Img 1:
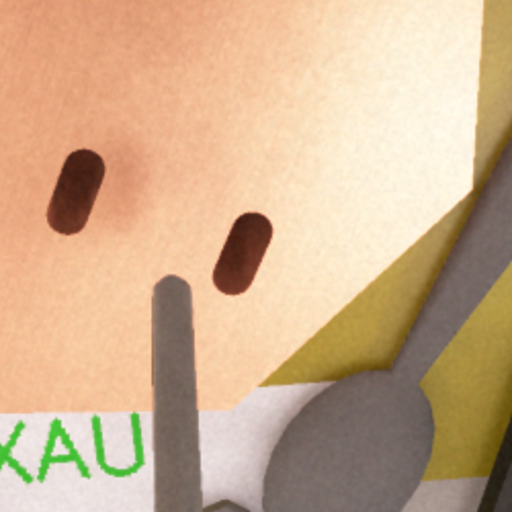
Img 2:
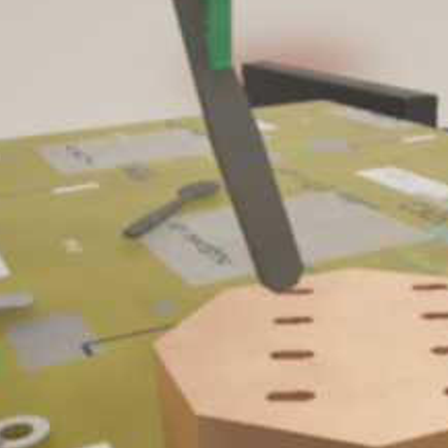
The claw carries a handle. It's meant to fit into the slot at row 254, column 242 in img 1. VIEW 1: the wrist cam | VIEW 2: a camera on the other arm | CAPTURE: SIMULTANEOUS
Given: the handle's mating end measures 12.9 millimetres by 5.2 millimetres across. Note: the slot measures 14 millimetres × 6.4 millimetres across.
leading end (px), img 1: (170, 297)
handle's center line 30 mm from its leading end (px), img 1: (175, 449)
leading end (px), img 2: (286, 287)
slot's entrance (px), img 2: (290, 396)
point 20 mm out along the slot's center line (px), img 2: (287, 329)
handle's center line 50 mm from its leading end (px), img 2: (226, 112)
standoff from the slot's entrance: 0.0278 m
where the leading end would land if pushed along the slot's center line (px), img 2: (290, 378)
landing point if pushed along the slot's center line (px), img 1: (174, 230)
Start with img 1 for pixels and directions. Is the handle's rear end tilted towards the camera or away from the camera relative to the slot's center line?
away
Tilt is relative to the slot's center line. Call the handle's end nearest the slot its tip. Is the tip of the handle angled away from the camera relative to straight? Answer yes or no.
no
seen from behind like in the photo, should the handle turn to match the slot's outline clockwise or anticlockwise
clockwise
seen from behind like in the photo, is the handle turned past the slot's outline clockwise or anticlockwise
anticlockwise
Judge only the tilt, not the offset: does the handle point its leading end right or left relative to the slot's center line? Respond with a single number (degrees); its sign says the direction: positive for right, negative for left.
-2.0
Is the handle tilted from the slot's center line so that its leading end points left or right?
left
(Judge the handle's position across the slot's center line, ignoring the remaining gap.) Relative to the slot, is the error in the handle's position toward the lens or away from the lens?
Toward the lens
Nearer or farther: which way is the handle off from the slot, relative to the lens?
Nearer
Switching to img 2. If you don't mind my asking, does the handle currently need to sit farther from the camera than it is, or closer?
closer
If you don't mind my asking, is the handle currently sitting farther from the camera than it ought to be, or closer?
farther
